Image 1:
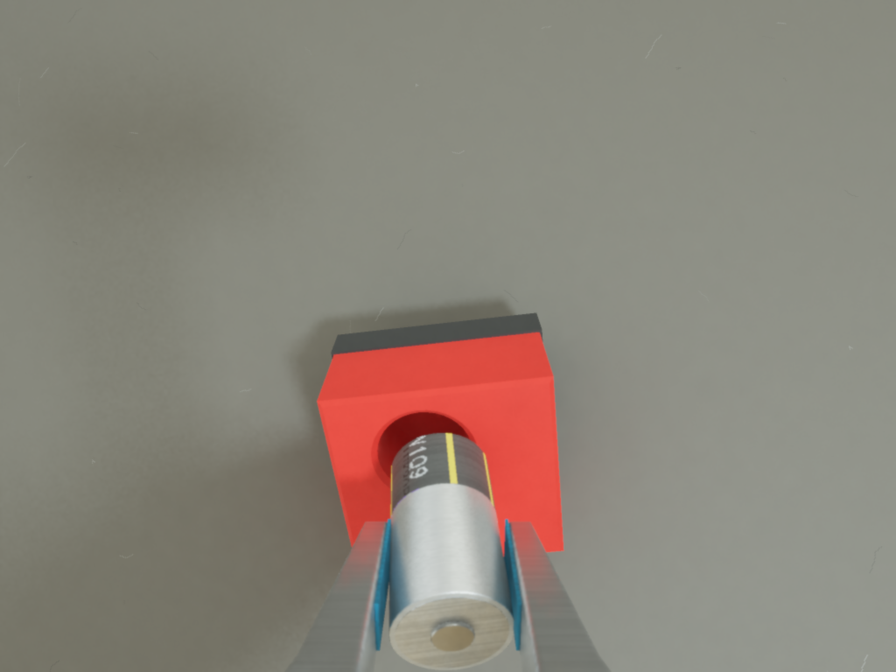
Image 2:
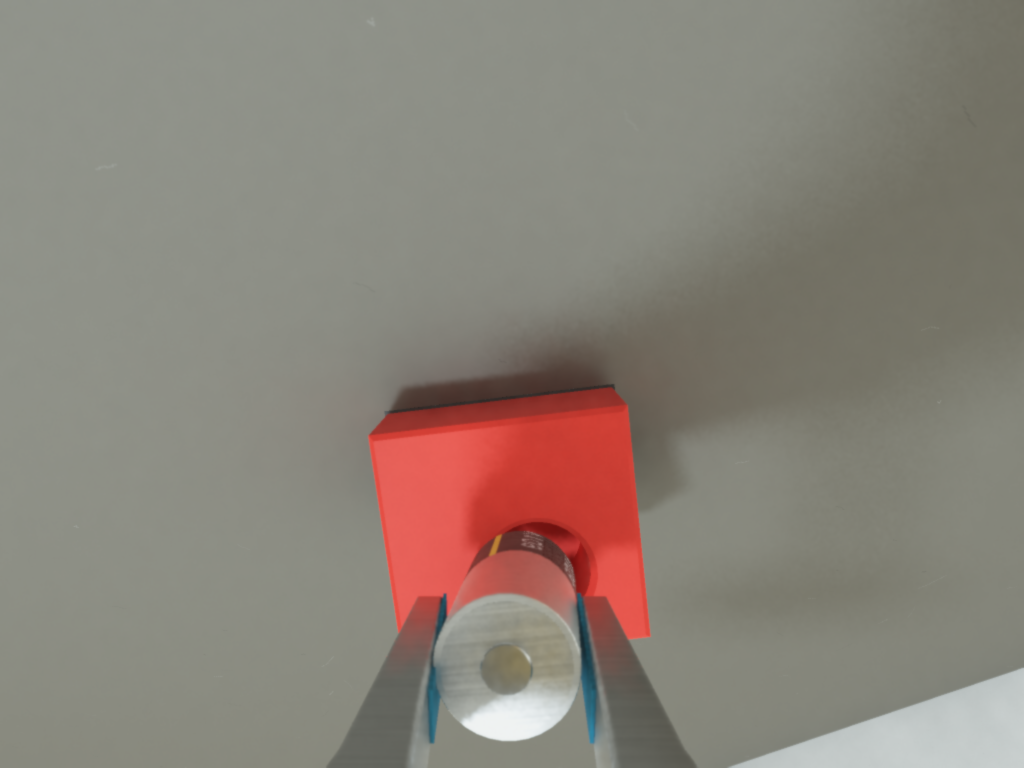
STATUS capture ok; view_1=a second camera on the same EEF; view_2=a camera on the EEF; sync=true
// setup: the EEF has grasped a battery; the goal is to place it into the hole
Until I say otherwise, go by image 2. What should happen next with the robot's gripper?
Tilt the battery's rear end 3° right and 7° farther from the camera, pivoting on its tip. Shift the battery 5 mm right and 1 mm farther from the camera. Then guide it straight in.
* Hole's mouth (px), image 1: (424, 456)
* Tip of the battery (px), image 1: (439, 469)
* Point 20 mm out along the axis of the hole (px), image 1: (422, 492)
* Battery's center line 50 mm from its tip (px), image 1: (449, 597)
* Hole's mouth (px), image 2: (537, 575)
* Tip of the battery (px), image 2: (521, 584)
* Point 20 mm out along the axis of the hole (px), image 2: (540, 603)
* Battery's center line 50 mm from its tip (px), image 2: (510, 648)
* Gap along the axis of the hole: 7 mm
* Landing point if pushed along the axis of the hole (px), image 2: (521, 574)
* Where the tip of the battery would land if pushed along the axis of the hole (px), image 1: (439, 457)
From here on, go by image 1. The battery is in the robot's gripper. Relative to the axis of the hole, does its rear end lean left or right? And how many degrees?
Right, 4°
